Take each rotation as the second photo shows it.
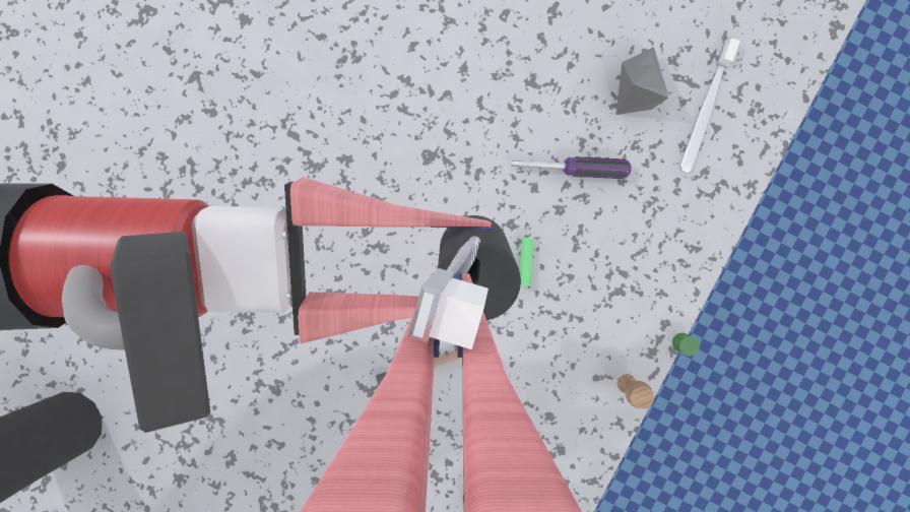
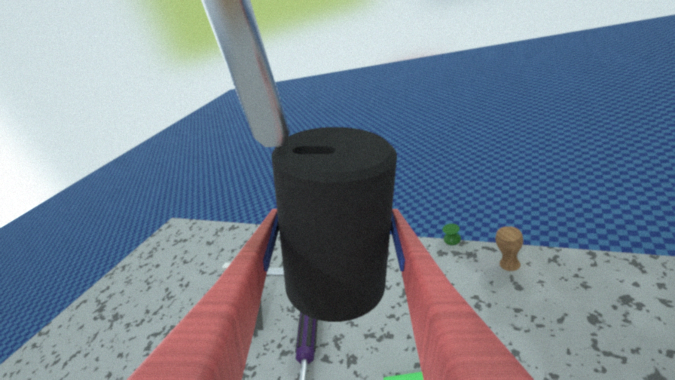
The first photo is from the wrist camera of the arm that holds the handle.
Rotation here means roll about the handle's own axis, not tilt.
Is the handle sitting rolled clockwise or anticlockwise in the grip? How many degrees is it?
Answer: Clockwise, 15 degrees
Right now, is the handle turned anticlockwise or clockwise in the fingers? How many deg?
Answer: Clockwise, 15 degrees
